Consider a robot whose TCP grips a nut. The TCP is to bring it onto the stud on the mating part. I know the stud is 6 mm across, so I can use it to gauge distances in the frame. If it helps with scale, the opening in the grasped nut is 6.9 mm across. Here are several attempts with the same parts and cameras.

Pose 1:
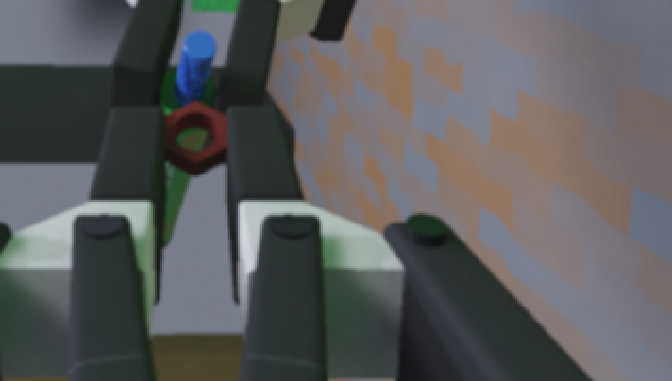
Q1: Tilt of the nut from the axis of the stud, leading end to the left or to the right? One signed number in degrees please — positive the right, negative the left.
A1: 9
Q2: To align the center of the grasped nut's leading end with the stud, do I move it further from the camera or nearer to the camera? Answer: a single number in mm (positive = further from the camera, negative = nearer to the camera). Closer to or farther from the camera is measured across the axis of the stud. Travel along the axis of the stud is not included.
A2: 18.9

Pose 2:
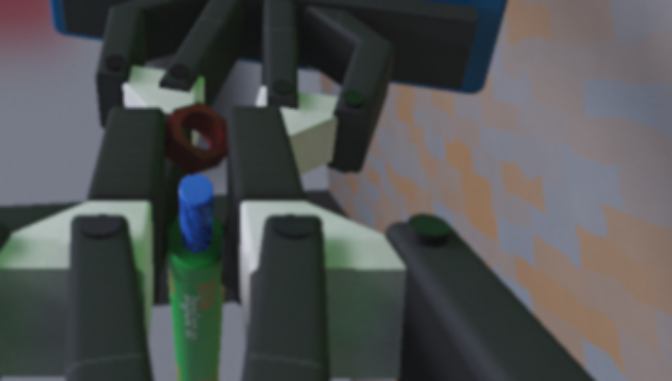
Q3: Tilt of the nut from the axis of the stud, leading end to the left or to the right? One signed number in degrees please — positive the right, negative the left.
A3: -22
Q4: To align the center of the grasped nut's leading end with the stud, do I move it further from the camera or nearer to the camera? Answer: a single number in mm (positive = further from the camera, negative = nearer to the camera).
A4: -1.1

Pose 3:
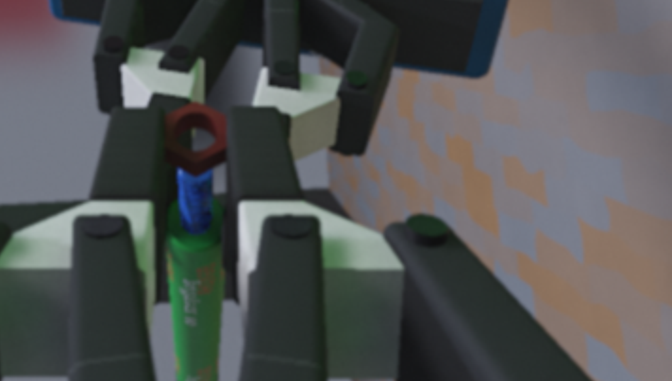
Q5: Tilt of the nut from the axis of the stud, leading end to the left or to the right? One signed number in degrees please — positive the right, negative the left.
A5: 0
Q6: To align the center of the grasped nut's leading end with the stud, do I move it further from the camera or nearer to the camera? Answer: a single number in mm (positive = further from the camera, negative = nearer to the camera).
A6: 0.0

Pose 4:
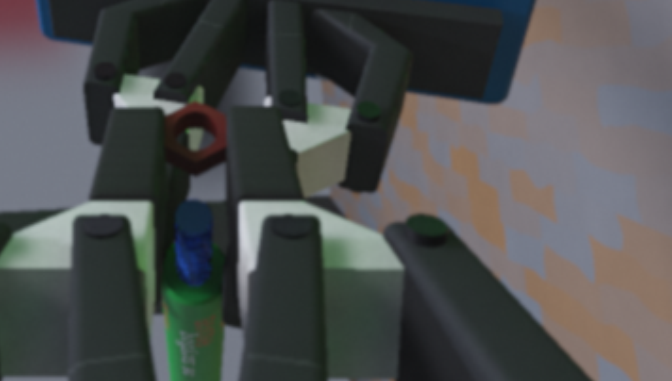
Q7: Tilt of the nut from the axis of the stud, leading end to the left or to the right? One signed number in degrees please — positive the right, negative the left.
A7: 0
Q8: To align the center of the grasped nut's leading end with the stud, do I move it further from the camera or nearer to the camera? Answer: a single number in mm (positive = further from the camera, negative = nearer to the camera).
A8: -11.6

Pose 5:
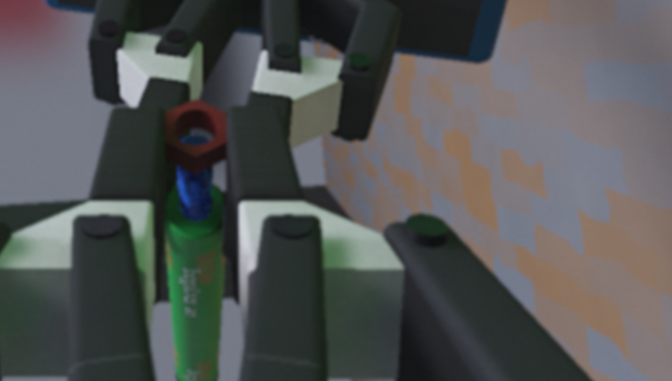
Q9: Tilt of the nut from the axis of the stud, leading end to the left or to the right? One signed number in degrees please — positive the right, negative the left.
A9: -1
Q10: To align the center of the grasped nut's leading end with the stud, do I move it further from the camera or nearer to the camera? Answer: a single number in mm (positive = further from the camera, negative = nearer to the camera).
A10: -0.3

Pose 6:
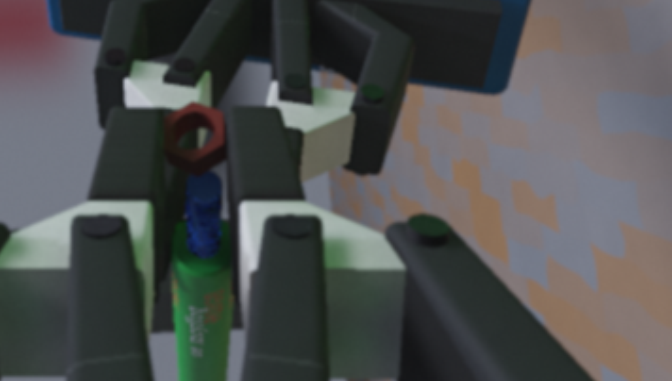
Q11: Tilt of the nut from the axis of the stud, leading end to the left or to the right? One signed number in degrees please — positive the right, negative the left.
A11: 9
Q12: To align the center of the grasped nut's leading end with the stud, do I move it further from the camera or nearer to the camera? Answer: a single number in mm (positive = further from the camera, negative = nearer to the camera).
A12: -6.2
